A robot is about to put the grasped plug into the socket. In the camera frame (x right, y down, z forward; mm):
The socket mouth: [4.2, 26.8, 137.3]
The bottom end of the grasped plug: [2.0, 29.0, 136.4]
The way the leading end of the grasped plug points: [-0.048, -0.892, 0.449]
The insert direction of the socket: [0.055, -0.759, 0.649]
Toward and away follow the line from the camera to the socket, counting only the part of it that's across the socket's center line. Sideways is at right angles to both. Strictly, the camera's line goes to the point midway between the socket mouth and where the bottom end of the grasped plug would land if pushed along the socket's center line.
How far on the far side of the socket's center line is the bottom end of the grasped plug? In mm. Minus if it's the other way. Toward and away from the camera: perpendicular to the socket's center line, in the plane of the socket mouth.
+1
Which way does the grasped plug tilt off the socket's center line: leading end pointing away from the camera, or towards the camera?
Towards
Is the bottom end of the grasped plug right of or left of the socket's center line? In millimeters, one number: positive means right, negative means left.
-2
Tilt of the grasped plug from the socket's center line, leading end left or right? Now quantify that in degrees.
6° left
